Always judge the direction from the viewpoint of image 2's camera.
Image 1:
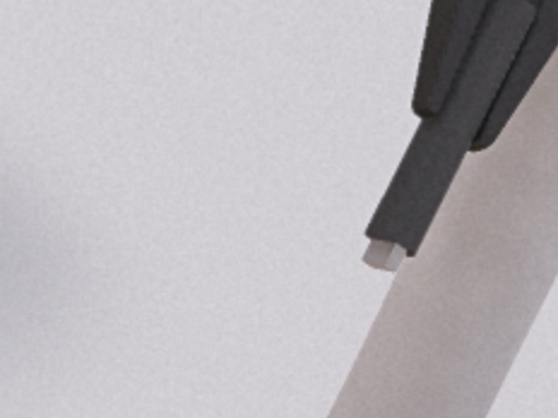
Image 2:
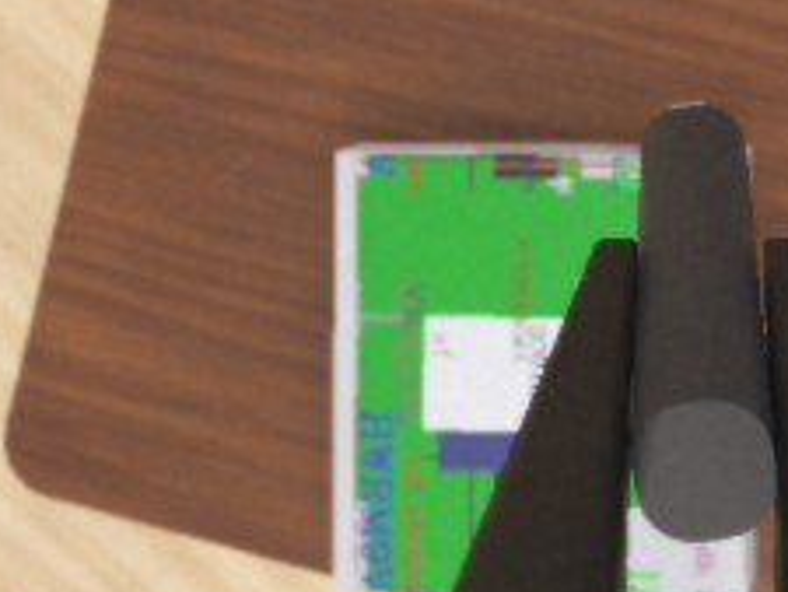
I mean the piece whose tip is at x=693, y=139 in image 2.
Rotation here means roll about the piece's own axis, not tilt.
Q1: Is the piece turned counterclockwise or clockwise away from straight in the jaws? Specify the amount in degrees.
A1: counterclockwise, 9°
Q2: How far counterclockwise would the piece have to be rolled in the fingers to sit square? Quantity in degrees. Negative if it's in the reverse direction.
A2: -9
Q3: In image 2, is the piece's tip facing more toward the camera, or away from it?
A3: away
